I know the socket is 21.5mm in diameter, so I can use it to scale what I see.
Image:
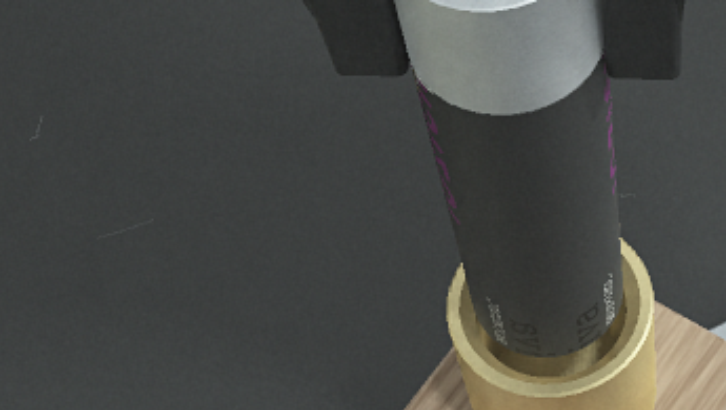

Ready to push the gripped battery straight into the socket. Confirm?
Yes. It's lined up and straight, so push it straight in.
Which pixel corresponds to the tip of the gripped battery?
x=547, y=291
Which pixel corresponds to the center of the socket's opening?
x=549, y=302
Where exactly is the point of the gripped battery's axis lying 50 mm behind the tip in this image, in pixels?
x=510, y=56
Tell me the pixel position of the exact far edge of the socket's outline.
x=539, y=237
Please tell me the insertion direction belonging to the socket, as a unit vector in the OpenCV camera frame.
[0.03, 0.37, 0.93]
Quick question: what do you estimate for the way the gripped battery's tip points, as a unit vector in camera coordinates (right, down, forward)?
[0.03, 0.37, 0.93]
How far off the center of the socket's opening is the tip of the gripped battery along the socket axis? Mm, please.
2.9 mm
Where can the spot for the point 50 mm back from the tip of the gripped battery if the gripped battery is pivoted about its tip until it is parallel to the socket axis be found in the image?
x=510, y=56
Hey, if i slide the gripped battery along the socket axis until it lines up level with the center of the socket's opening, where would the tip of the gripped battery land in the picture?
x=549, y=301
